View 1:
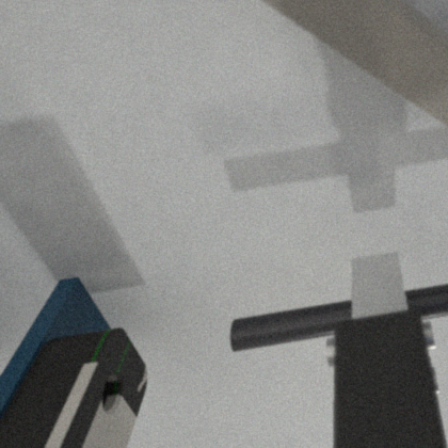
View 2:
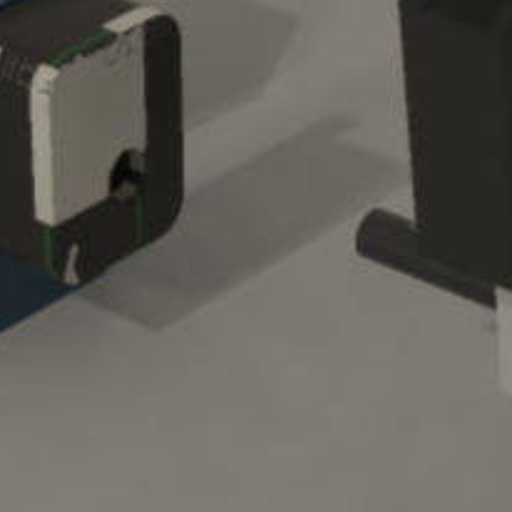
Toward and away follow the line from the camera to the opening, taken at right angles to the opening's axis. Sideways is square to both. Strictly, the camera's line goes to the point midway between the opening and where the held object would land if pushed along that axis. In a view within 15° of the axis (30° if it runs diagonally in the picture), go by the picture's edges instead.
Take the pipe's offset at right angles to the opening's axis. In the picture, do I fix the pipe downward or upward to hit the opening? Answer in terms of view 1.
Fix it downward in the picture.

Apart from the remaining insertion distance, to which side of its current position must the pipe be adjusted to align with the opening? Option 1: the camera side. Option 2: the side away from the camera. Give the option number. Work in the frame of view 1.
2
